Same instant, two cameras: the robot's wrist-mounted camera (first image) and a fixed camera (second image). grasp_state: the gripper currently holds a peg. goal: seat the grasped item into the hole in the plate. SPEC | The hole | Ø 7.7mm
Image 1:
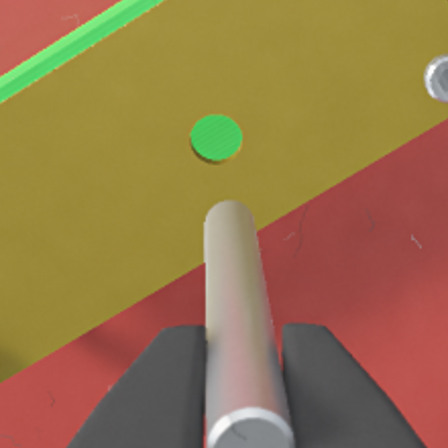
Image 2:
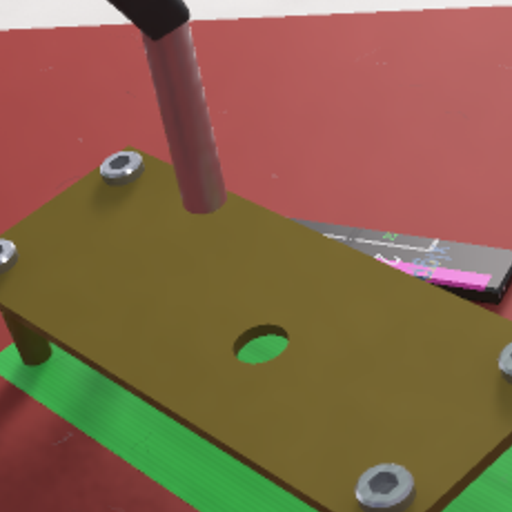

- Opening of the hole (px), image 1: [216, 139]
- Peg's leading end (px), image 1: [229, 222]
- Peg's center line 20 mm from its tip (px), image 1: [237, 305]
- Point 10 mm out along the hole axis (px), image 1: [213, 164]
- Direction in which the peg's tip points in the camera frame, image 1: [-0.08, -0.12, 0.99]
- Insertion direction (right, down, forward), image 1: [-0.03, -0.20, 0.98]
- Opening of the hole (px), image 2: [260, 343]
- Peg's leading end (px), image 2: [205, 202]
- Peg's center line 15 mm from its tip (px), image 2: [182, 102]
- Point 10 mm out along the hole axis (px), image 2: [241, 286]
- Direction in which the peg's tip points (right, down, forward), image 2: [0.16, 0.78, 0.60]
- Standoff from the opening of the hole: 25.8 mm
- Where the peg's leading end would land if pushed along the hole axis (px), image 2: [256, 356]
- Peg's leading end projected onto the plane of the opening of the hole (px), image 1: [231, 145]

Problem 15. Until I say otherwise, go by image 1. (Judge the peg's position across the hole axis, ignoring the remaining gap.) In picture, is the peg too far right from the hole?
Yes

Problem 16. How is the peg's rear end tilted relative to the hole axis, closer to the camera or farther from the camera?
Closer

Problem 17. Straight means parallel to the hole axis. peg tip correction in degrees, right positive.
2

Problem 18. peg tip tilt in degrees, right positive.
-2

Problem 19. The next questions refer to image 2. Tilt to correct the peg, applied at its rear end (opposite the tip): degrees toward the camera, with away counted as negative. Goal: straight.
-3°
